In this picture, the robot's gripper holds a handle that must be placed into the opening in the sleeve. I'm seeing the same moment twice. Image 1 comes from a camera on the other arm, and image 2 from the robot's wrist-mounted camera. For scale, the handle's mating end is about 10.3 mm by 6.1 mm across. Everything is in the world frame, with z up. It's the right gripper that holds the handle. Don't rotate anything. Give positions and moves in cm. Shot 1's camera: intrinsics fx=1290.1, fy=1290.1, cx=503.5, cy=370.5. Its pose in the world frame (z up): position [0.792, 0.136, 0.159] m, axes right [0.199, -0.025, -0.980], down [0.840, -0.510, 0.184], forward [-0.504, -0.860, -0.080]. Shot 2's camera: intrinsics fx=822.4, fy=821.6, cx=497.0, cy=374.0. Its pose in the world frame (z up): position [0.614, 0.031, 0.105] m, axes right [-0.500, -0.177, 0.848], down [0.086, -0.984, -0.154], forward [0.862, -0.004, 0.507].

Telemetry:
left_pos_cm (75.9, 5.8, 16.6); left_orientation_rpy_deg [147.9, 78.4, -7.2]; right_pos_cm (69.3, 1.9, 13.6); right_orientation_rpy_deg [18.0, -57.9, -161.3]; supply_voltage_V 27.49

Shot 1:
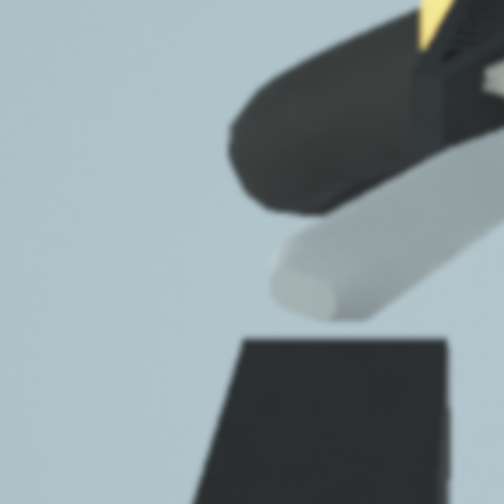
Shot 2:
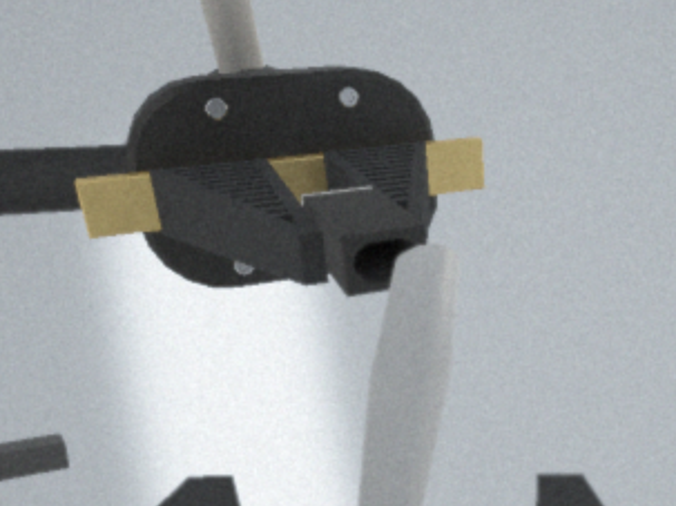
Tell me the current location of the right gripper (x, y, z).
(69.3, 1.9, 13.6)
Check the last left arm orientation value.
[147.9, 78.4, -7.2]
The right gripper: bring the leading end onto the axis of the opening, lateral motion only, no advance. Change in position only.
(0.2, -0.3, -0.4)
